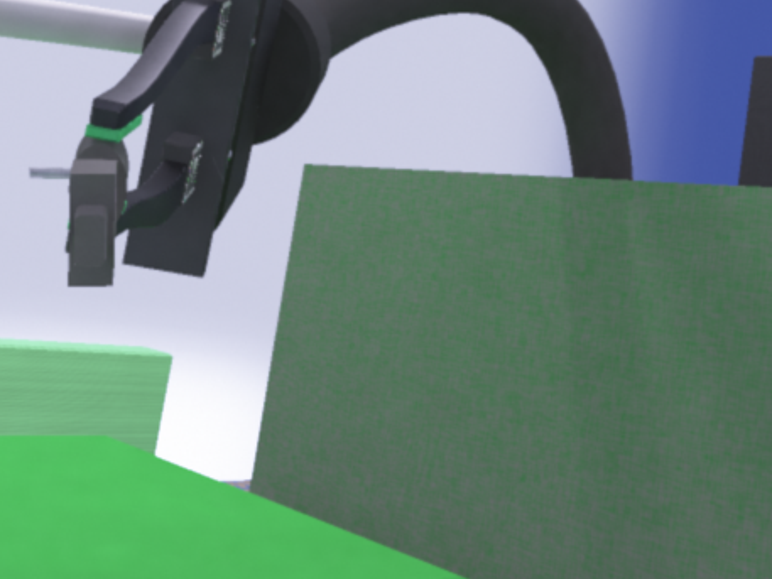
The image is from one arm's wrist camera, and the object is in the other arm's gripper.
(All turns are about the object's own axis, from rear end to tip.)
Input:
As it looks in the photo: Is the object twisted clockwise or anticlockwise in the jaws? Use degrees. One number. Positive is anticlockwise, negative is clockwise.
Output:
8
